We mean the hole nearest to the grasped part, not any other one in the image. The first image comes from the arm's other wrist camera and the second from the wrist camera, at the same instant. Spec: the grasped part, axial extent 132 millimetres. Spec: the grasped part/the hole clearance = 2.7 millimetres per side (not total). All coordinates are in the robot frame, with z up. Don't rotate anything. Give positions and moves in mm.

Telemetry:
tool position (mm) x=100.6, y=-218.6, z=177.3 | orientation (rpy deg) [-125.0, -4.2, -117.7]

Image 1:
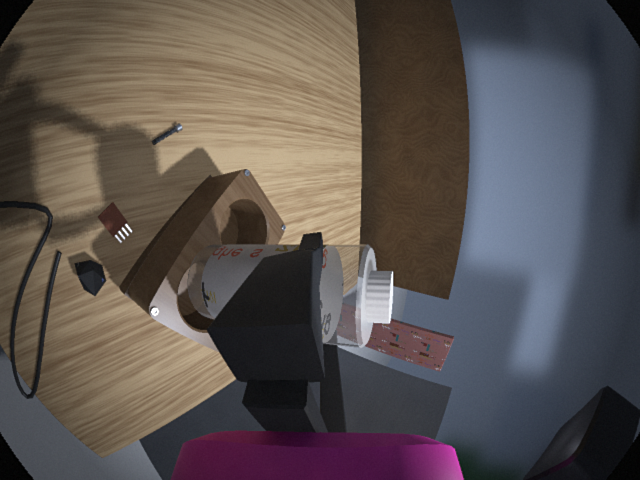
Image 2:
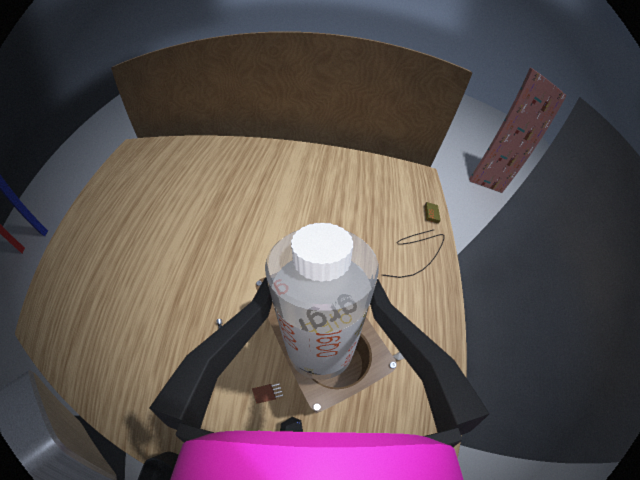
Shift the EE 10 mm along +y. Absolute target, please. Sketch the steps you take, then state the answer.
Now at x=100.6, y=-218.6, z=177.3
Move by x=0.0, y=10.0, z=0.0
x: 100.6 + 0.0 = 100.6
y: -218.6 + 10.0 = -208.6
z: 177.3 + 0.0 = 177.3
Answer: x=100.6, y=-208.6, z=177.3
